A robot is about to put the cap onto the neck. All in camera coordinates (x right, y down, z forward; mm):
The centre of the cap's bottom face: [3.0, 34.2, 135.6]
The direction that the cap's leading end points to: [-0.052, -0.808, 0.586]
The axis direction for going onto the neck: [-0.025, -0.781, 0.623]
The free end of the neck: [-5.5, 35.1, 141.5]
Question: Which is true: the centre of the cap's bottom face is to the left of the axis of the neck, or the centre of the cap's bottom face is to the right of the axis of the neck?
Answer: right

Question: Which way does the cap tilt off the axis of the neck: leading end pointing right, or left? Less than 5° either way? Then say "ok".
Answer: ok

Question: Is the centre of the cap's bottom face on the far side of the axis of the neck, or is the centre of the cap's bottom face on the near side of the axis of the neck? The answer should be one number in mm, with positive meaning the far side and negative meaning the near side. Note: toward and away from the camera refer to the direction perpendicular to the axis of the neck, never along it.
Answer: -5.2

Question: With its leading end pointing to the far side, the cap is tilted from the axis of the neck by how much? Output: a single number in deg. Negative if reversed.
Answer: -3
